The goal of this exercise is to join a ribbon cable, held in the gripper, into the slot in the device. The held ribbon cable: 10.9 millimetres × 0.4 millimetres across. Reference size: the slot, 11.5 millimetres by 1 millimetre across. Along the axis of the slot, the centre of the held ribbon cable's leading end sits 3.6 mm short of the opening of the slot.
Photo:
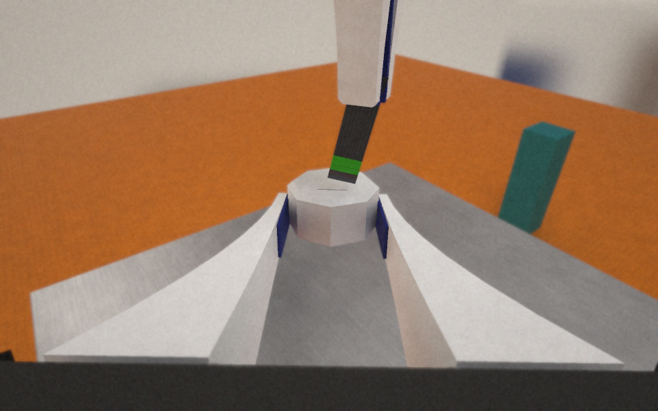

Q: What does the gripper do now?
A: Swing the ribbon cable's tail end 12 degrees left and 11 degrees away from the camera, pivoting on its tip. Move the ribbon cable 3.5 mm left. Then guide it straight in.

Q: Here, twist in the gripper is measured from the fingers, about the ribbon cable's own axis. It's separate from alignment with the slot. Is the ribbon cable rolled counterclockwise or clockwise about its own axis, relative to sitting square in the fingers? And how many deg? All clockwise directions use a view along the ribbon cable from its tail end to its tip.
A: 25 degrees counterclockwise
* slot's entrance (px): (332, 189)
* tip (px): (341, 180)
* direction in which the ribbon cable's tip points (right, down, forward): [-0.21, 0.78, 0.59]
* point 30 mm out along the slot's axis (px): (332, 110)
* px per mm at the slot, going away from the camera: 1.0
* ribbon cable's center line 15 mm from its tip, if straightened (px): (342, 142)
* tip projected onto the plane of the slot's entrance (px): (341, 189)
